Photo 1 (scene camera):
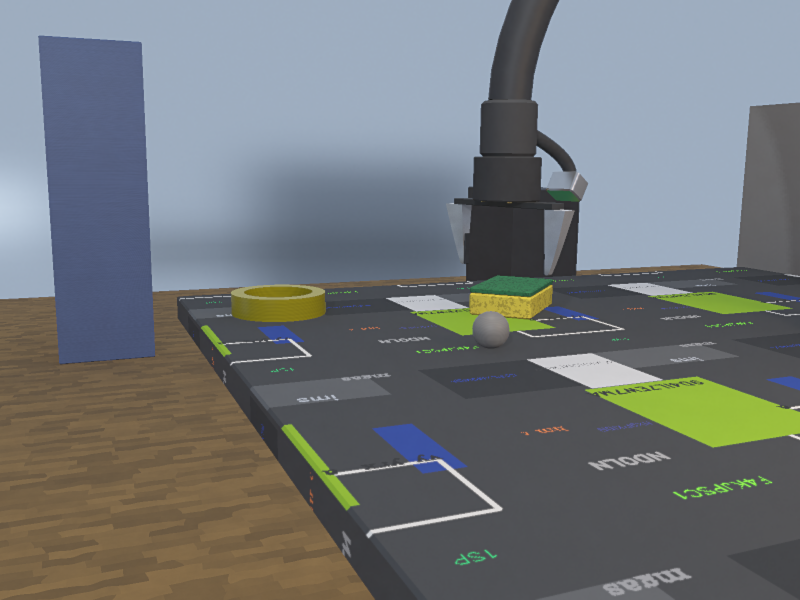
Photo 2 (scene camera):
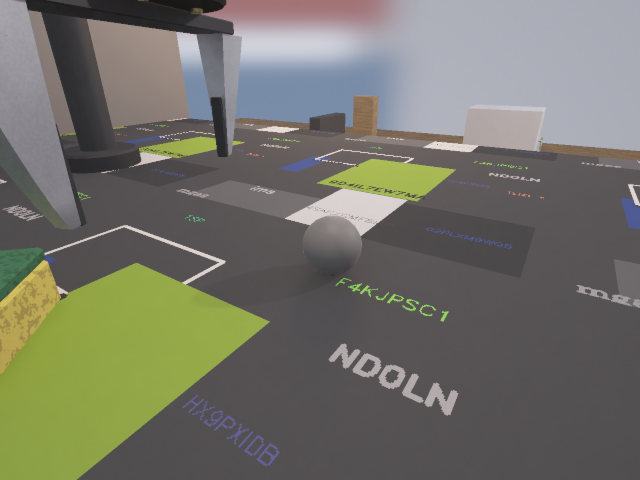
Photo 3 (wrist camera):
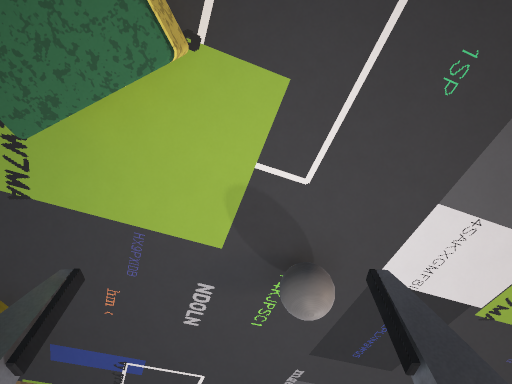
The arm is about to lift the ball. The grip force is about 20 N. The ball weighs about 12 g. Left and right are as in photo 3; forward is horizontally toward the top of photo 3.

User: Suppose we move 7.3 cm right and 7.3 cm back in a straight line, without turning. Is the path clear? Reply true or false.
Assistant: true
